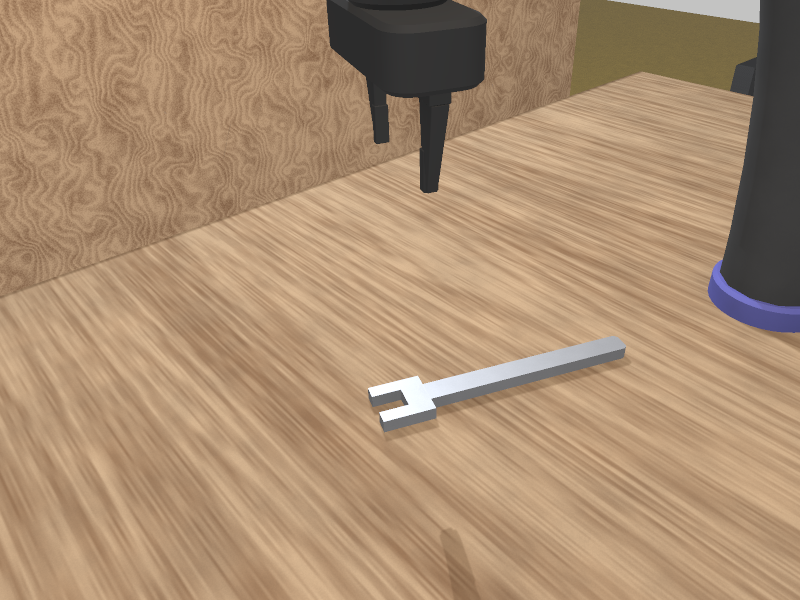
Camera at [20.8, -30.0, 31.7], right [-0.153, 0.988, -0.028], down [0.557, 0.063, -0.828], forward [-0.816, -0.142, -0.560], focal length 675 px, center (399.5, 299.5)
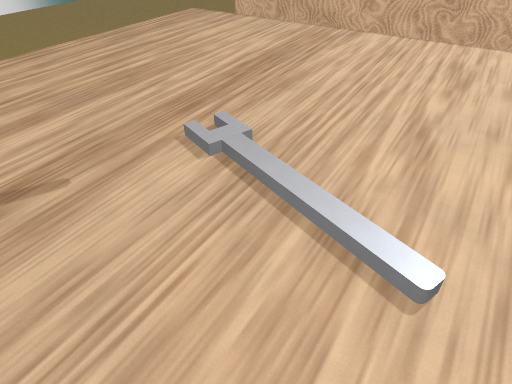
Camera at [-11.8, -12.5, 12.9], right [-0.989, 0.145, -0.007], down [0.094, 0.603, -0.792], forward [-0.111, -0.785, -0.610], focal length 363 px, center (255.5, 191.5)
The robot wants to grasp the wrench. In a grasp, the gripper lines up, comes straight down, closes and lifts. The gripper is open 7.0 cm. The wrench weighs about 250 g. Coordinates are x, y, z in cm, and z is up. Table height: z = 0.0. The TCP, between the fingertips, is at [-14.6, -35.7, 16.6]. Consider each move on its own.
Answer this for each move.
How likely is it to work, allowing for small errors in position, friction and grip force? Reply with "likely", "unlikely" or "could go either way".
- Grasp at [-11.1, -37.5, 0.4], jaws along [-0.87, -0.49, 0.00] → could go either way
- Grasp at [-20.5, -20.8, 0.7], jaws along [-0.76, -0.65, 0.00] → unlikely
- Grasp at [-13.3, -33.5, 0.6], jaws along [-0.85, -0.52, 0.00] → likely
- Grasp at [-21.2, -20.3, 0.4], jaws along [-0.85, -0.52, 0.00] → unlikely
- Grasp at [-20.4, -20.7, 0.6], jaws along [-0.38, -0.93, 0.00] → unlikely
